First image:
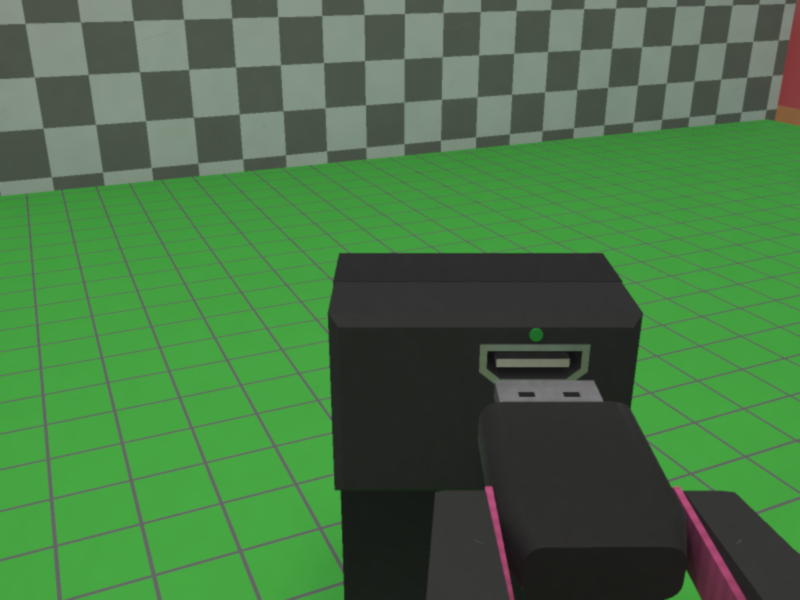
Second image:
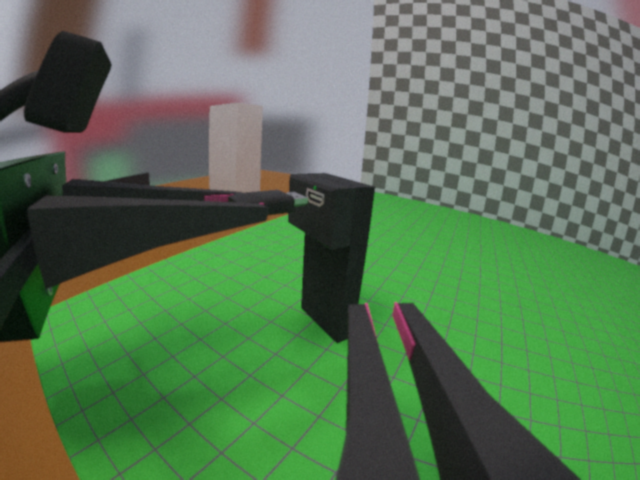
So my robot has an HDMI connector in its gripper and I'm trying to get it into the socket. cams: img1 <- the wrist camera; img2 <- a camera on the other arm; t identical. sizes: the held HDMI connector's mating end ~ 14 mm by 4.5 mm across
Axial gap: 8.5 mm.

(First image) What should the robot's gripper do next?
It's lined up and straight, so guide it straight in.
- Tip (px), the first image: (542, 393)
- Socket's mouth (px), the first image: (533, 365)
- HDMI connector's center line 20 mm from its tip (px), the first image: (570, 476)
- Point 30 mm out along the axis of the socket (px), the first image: (572, 483)
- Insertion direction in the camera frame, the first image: [0.00, -0.39, 0.92]
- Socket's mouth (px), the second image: (314, 197)
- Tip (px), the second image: (301, 199)
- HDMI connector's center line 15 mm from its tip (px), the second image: (274, 201)
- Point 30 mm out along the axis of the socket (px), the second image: (262, 202)
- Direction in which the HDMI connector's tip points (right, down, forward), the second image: [0.83, -0.16, 0.54]
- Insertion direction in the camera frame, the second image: [0.83, -0.15, 0.54]
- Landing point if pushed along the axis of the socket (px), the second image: (314, 197)
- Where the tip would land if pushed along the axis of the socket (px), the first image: (533, 366)
